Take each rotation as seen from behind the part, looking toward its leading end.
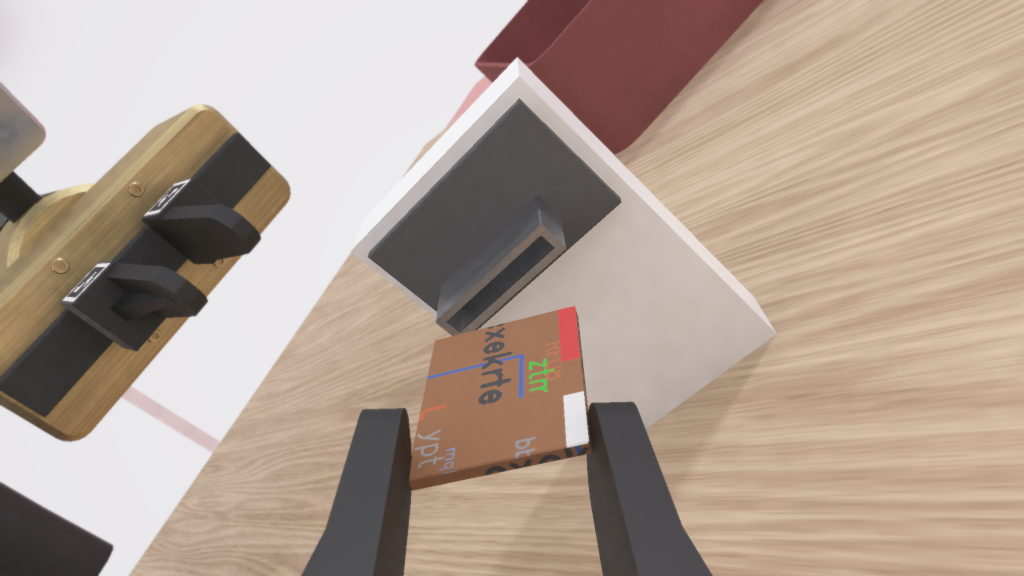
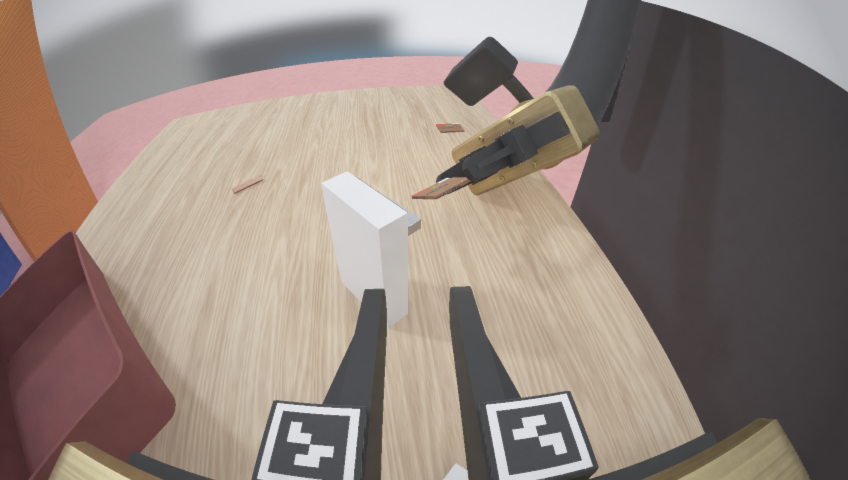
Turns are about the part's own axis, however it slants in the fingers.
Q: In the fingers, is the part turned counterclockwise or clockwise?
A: Counterclockwise

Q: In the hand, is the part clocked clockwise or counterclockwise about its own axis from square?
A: Counterclockwise
